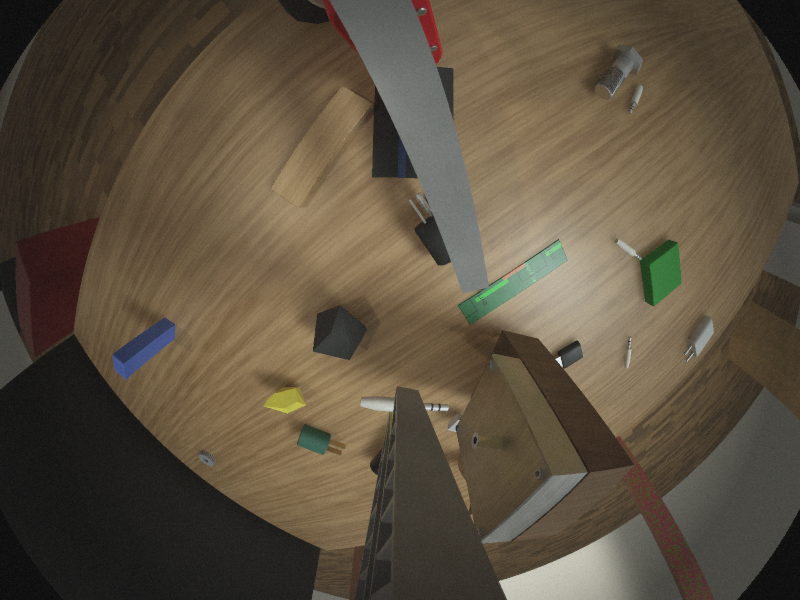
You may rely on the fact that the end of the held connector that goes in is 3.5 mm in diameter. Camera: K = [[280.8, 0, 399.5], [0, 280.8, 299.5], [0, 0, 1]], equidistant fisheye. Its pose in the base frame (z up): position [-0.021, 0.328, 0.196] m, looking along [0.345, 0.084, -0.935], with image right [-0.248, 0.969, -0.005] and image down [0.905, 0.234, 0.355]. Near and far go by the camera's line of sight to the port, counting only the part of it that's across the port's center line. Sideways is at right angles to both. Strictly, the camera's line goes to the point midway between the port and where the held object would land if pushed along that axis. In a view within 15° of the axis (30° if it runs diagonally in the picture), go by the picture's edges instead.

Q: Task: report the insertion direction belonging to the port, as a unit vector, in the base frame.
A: [0.00, 1.00, 0.00]
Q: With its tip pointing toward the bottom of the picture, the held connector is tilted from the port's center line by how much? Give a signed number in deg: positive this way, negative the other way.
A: -7
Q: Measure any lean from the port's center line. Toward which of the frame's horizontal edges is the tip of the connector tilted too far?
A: Toward the top edge
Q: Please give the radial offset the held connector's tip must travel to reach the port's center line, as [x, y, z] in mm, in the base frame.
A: [20.1, 0.0, 0.3]
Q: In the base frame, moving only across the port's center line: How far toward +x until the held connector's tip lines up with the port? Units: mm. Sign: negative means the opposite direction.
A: 20.1
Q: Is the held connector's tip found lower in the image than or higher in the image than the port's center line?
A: Higher
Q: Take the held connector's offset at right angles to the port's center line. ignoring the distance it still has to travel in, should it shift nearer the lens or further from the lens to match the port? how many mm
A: further from the lens, 13.6 mm
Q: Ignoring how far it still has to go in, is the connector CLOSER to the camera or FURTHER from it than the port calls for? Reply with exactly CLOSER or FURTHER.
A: CLOSER
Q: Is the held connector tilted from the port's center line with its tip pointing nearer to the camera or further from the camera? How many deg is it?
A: Further, 1°
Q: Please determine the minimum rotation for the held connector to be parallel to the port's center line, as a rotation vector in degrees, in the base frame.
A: [5, 0, -4]
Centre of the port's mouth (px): [475, 440]
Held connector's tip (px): [448, 407]
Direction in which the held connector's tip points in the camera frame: [0.98, 0.13, 0.14]
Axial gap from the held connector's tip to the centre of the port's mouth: 22.8 mm
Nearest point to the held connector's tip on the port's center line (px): [434, 435]
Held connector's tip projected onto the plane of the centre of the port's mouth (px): [490, 413]
